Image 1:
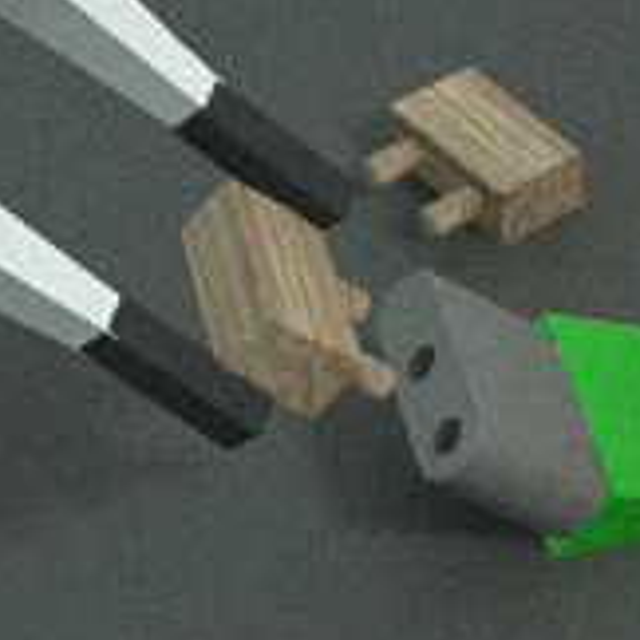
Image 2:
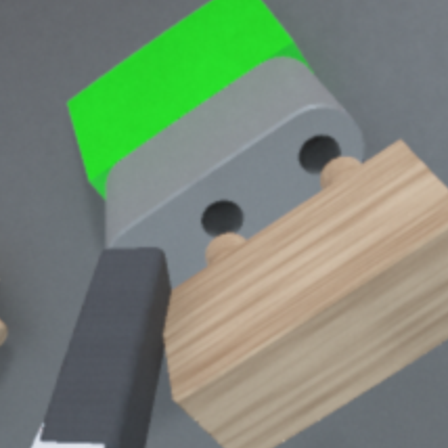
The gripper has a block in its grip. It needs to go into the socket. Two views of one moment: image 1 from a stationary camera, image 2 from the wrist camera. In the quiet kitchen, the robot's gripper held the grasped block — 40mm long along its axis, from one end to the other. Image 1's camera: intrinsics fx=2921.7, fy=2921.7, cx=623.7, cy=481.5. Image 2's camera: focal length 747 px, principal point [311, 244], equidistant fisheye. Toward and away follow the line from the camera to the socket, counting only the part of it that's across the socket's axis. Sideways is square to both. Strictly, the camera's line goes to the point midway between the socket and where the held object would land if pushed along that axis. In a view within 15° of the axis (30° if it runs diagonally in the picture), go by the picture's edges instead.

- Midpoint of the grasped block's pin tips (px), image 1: [371, 346]
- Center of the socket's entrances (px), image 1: [433, 399]
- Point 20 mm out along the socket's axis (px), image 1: [363, 365]
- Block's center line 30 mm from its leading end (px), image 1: [259, 291]
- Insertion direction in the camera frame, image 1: [0.70, 0.34, 0.63]
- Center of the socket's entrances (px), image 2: [270, 187]
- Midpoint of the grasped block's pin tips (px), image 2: [284, 215]
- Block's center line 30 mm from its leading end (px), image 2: [329, 310]
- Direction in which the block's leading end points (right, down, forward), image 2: [-0.24, -0.48, 0.84]
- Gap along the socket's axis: 22.6 mm
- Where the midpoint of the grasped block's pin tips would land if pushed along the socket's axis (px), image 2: [260, 164]
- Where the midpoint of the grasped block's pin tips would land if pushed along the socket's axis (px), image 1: [451, 385]
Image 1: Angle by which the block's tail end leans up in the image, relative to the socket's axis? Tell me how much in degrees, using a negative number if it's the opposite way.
0
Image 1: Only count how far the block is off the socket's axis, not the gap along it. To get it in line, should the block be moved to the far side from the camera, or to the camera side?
To the far side from the camera, 3.6 mm.
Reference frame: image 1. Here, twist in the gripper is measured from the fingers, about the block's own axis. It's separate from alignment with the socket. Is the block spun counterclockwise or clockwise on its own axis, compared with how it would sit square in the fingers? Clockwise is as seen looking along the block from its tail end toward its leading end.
Counterclockwise
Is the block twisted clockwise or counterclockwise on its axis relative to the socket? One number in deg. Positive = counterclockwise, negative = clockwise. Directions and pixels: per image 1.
0
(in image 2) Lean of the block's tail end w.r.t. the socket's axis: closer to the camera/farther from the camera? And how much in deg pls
0 deg
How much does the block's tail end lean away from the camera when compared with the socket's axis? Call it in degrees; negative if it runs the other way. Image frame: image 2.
0
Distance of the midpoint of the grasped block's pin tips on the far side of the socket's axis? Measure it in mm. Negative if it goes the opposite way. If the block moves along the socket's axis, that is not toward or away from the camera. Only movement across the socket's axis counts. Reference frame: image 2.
-5.6
